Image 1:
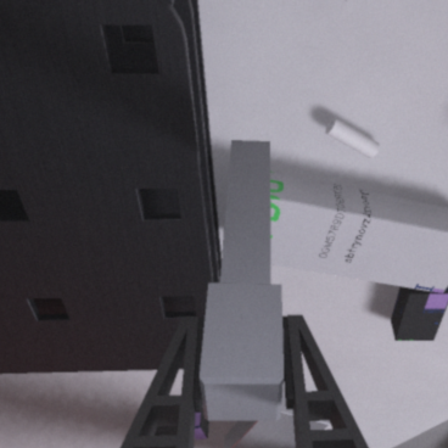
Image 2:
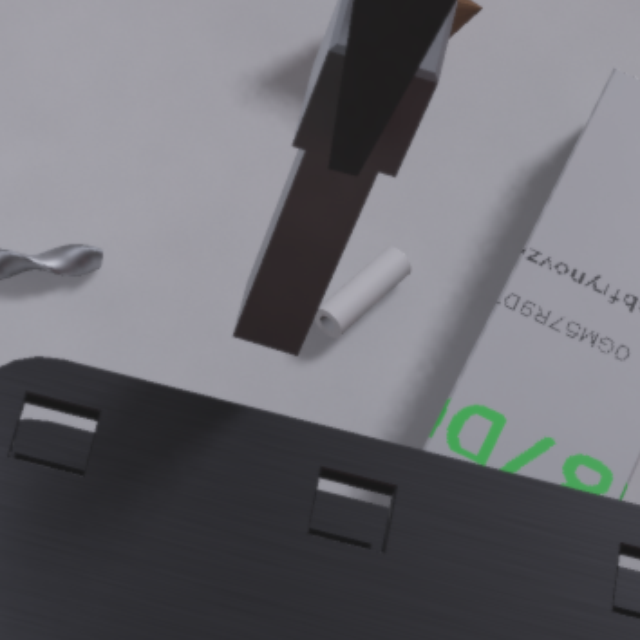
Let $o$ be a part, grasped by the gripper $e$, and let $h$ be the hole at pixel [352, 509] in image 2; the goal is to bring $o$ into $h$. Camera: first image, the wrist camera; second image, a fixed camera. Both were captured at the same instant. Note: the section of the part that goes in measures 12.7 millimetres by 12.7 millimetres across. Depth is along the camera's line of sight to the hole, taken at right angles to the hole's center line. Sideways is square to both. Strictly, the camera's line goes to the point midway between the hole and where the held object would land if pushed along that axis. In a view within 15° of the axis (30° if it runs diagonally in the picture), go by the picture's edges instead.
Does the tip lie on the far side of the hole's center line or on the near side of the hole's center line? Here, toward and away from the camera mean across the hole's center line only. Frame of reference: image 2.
Far side
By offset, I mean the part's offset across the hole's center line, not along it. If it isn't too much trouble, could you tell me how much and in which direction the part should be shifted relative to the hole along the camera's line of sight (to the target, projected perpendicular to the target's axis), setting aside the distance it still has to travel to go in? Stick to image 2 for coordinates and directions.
31.1 mm toward the camera
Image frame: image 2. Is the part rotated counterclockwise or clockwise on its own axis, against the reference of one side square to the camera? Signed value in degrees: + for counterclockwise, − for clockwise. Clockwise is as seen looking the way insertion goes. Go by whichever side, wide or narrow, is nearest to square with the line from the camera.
6
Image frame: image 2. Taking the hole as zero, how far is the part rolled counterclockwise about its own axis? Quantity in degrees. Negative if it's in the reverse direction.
-2
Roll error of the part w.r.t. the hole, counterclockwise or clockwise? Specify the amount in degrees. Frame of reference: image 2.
Clockwise, 2°
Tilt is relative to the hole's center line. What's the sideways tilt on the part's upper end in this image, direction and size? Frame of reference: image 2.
Right, 3°
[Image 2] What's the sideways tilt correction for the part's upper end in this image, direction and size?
Left, 3°
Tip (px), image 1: x=250, y=157
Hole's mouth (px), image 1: x=159, y=205
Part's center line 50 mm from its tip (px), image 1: x=247, y=262
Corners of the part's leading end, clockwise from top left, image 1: x=231, y=139, x=270, y=141, x=269, y=173, x=232, y=172
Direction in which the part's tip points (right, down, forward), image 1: [-0.03, -0.75, 0.66]
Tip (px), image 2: x=272, y=318
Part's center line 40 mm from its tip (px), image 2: x=319, y=204
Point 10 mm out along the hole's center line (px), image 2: x=363, y=483
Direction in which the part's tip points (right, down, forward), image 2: [-0.11, 0.51, 0.85]
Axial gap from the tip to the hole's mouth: 2.8 mm
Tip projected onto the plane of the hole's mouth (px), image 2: x=269, y=326
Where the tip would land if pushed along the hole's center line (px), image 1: x=250, y=152
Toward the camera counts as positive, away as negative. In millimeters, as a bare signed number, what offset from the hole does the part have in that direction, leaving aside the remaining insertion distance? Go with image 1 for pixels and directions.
27.6
